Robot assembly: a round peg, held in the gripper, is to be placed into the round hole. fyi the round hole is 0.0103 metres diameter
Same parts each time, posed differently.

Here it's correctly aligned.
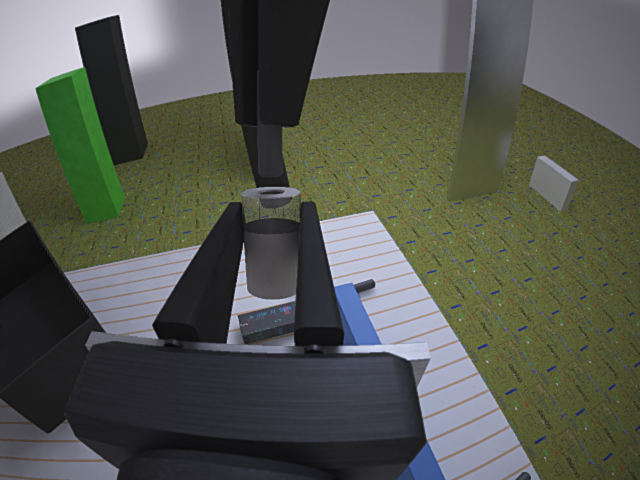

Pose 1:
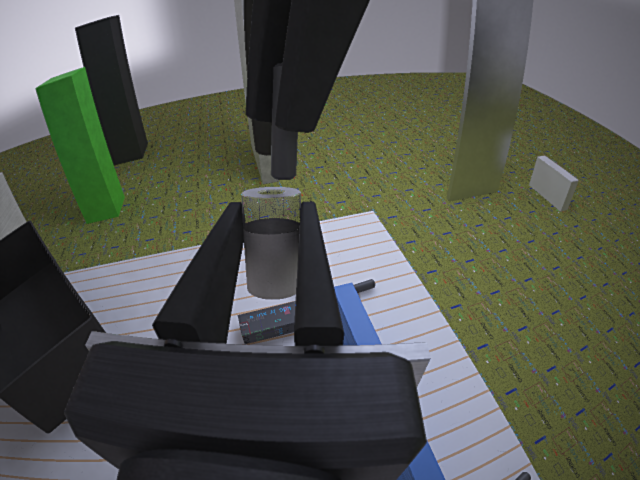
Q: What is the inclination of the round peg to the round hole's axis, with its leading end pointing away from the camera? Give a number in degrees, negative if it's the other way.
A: 4

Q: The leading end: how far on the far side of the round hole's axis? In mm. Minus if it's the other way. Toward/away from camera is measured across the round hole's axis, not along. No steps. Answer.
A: -6.5

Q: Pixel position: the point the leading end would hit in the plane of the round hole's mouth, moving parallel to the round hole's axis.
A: (283, 194)

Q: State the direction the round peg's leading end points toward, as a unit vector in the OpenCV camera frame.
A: [-0.04, 0.94, 0.35]

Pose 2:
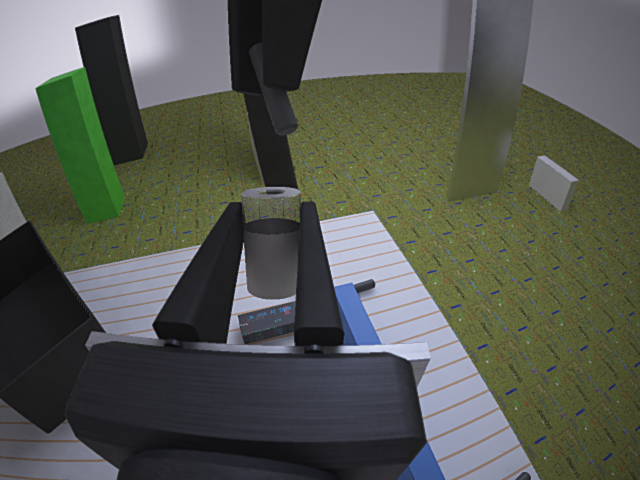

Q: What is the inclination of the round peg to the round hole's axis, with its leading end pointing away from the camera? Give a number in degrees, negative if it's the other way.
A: -20

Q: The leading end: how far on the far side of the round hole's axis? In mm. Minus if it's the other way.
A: 6.3

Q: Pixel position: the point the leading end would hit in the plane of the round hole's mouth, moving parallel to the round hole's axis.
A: (288, 188)

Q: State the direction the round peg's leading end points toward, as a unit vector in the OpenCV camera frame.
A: [0.32, 0.95, -0.03]

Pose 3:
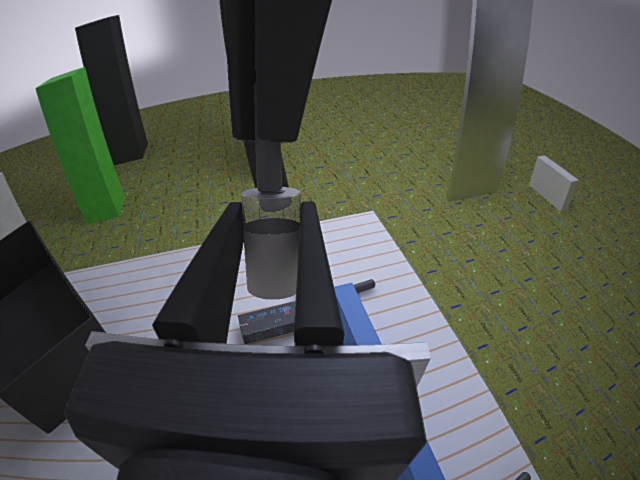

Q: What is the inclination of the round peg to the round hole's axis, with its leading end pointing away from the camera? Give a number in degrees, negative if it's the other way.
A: -1

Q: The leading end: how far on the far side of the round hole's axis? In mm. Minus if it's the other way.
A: -4.0

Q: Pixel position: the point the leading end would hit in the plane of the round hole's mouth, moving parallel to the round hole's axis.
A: (269, 193)

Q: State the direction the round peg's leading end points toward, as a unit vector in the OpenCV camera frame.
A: [0.01, 0.96, 0.28]

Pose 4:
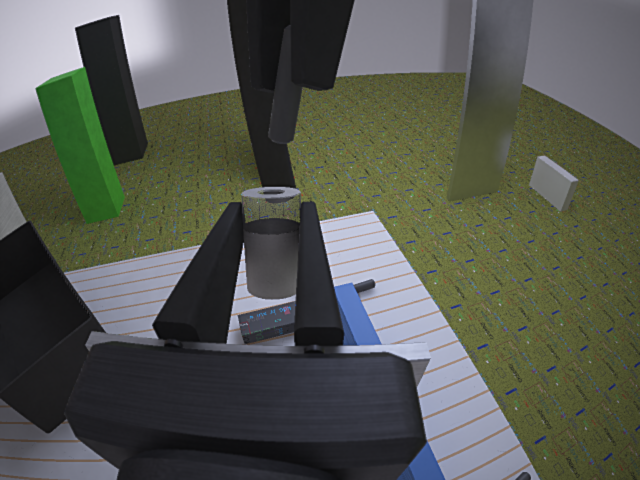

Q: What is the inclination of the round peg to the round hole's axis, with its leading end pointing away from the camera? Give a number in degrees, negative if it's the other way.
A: 19

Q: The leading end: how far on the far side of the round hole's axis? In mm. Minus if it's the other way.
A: -4.9

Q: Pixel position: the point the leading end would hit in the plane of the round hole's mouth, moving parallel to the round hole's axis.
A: (281, 193)

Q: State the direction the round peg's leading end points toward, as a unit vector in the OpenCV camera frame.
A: [-0.17, 0.80, 0.57]

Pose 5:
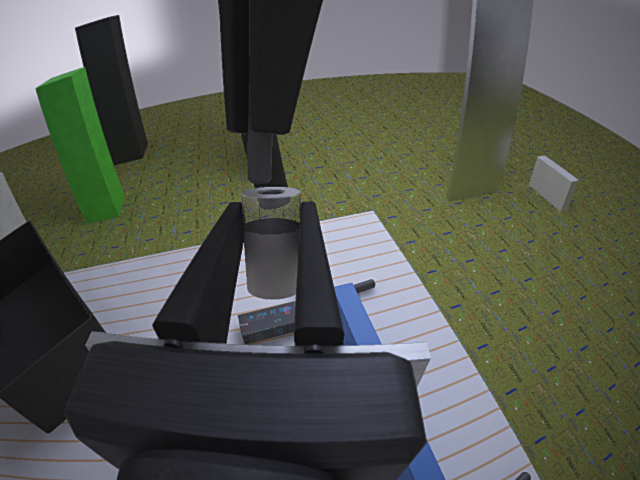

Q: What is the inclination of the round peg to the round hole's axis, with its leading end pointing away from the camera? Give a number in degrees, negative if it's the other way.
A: 3

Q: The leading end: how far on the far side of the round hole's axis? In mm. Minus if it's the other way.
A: 3.1

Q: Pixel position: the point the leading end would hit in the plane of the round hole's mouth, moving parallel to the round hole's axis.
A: (259, 190)

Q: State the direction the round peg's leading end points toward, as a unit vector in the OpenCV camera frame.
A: [-0.05, 0.94, 0.34]

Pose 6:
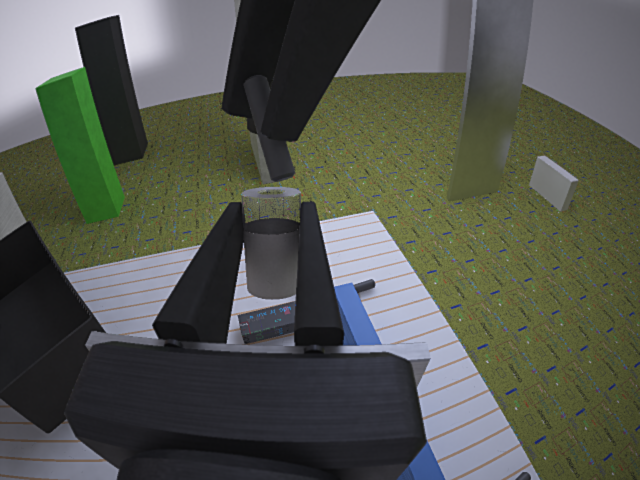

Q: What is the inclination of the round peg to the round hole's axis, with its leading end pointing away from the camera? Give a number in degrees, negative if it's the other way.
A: -16

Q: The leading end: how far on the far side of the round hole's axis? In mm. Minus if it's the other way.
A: -5.5

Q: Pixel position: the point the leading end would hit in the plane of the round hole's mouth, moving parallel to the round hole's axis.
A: (284, 194)

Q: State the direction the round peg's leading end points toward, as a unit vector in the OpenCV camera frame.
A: [0.29, 0.96, 0.05]

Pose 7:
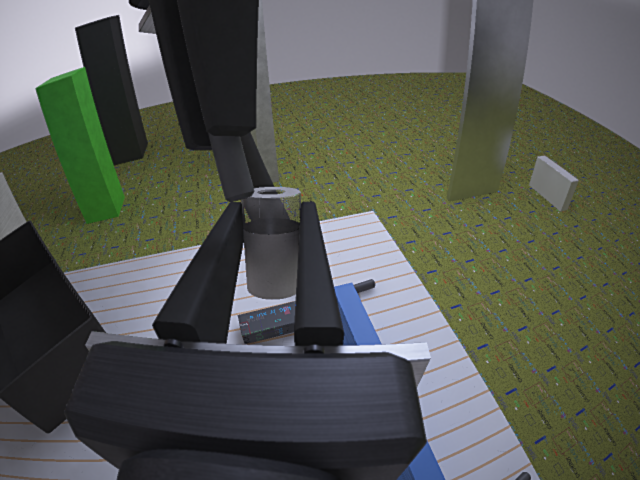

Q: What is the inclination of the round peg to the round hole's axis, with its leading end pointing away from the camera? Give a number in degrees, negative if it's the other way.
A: -15

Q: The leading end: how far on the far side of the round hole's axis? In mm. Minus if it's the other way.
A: -29.3

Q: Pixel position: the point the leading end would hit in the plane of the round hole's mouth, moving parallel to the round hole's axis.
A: (241, 209)

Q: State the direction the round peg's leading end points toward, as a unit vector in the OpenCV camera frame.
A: [0.27, 0.96, 0.07]
